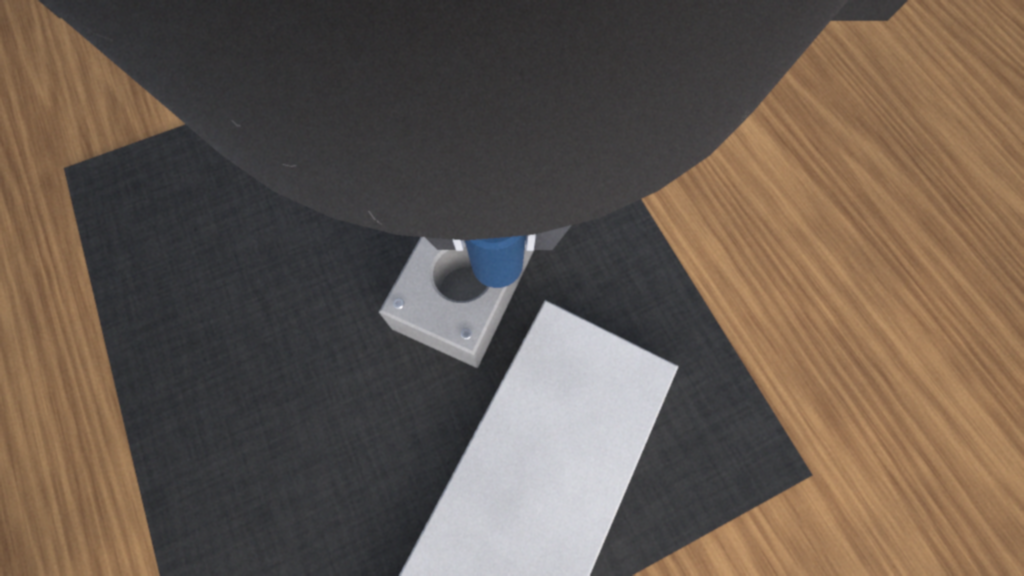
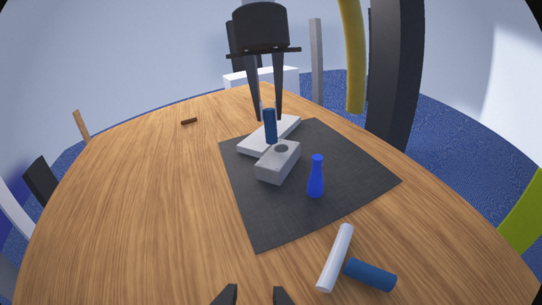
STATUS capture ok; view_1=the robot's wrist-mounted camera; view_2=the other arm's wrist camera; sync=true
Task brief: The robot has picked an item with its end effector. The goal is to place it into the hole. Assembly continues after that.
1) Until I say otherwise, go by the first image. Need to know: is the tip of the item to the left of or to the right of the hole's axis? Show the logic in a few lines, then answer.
Bottom at (497, 263), hole at (461, 272)
Gap along the axis ≈ 9.9 mm
Pushed straight in, it lands at (497, 274)
Its miss has a component of 35.6 px to the right
Scale that way ≈ 2.72 px/mm
Offset = 35.6 / 2.72 = 13.1 mm
Answer: right
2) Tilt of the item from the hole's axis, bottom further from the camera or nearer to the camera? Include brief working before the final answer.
Bottom at (497, 263)
20 mm back along its center line: (496, 248)
If it were straight, that would be at (496, 240)
The difference has a component of 7.6 px nearer to the camera
At about 2.91 px/mm, that's 7.6 / 2.91 = 2.6 mm
Its rear end leans asin(2.6 / 20) = 7° that way, so its bottom points further from the camera
Answer: further
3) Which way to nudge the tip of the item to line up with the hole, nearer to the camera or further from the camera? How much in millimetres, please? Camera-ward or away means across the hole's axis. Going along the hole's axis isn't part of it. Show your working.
The first image: bottom at (497, 263), hole at (461, 272)
The second image: bottom at (272, 142), hole at (281, 148)
Let g be the gap along the axis, d the offset away from the first image's camera, and s the offset to the right in the first image
s ≈ 13.1 mm
In the first image it looks 0.3 mm out along the axis: 0.37 g + 0.93 d - 0.08 s = 0.3
In the second image it looks 9.1 mm out along the axis: 0.84 g - 0.54 d - 0.04 s = 9.1
Solving: g = 9.9 mm, d = -2.5 mm
Answer: further, 2.5 mm
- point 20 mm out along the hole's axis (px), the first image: (457, 251)
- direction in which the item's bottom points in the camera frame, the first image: [-0.01, 0.20, 0.98]
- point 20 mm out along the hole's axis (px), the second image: (280, 136)
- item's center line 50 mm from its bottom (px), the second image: (269, 109)
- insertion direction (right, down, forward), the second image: [0.11, 0.81, 0.57]
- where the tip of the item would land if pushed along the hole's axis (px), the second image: (272, 148)
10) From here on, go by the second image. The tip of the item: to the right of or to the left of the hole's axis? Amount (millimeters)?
left, 13.2 mm
